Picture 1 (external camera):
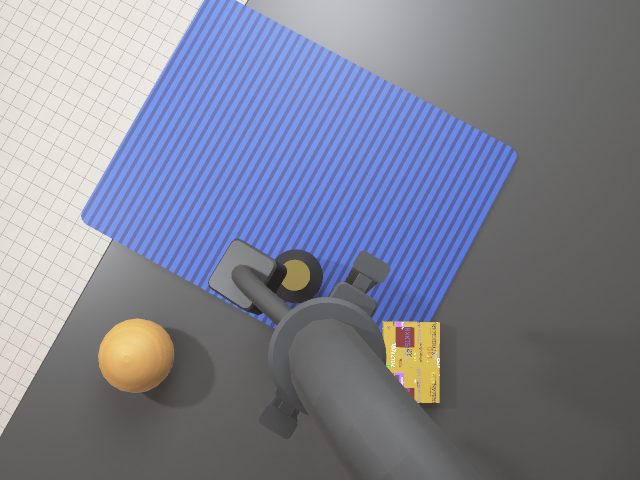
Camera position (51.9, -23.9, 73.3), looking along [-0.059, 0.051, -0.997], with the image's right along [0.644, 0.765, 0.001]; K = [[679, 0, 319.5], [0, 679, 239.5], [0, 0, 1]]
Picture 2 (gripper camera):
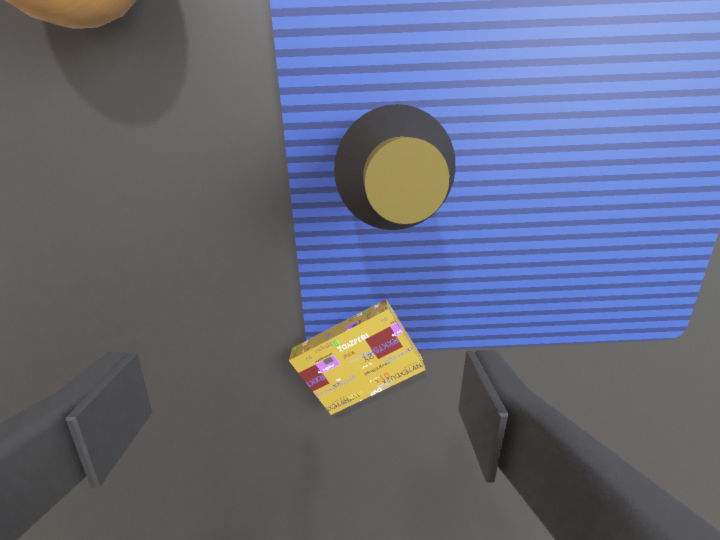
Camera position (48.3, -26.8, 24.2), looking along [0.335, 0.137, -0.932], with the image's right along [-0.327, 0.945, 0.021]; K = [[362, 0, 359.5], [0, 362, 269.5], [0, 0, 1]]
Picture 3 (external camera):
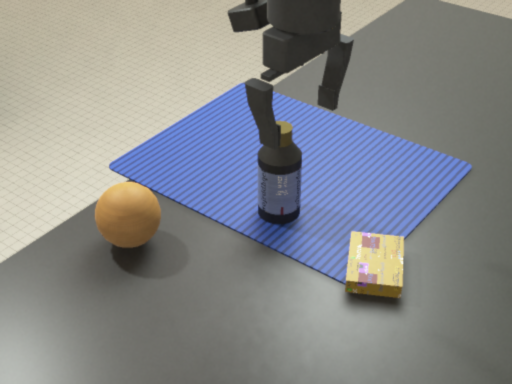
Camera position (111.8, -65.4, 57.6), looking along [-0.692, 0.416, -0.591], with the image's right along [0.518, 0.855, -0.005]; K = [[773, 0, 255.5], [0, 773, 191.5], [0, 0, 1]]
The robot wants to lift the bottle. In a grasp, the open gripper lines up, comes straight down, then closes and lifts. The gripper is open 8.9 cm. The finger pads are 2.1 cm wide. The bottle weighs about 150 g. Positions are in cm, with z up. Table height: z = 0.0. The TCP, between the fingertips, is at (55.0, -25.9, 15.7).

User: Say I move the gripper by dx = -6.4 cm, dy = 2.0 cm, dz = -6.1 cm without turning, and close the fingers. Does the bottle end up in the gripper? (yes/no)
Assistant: yes

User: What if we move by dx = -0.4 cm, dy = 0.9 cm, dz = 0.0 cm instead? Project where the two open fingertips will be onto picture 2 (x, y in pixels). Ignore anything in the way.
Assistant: (182, 380) and (497, 378)
